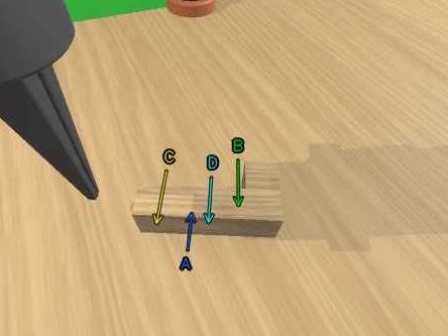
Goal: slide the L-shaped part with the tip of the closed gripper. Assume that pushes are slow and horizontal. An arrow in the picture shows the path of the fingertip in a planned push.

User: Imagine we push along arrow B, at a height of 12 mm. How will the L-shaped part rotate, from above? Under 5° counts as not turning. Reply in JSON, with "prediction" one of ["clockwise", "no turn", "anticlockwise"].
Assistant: {"prediction": "clockwise"}
